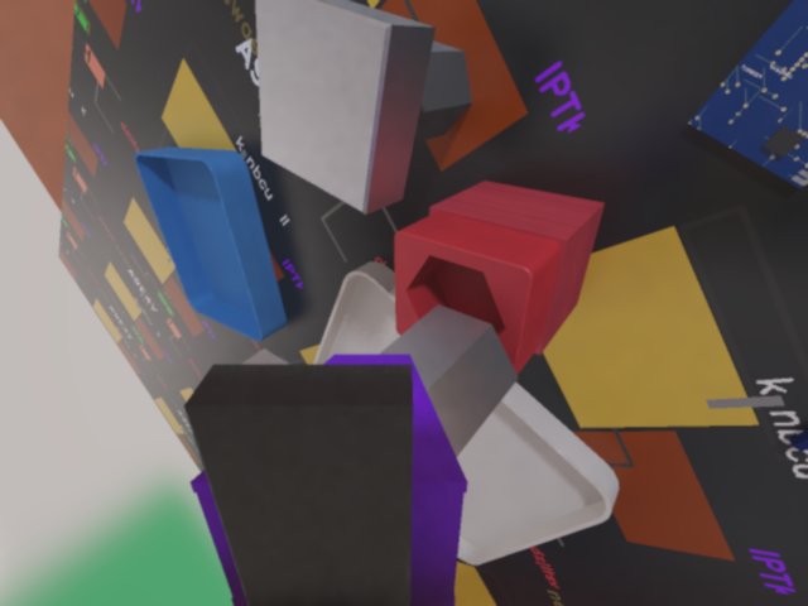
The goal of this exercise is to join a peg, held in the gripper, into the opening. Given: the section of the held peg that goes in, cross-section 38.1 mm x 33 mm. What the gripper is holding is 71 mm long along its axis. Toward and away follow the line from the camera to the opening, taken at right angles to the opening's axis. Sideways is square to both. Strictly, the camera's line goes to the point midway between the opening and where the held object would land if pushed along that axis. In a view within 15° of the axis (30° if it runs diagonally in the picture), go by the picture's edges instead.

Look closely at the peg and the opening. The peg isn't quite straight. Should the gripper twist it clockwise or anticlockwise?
clockwise

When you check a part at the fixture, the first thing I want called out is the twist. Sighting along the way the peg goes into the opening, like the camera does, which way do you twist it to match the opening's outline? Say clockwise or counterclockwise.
clockwise

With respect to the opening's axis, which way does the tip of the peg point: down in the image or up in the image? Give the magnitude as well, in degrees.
0°

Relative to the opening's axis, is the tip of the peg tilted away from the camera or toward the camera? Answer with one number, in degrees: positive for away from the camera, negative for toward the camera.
-6

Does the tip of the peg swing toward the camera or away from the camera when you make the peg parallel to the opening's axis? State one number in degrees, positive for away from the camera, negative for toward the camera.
+6
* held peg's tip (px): (464, 354)
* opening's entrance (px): (452, 308)
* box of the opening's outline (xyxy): [408, 257, 502, 355]
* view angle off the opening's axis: 43°
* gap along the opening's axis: 5.5 mm
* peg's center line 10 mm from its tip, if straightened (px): (448, 371)
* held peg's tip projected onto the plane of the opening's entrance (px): (472, 346)
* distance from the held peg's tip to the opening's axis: 14.8 mm
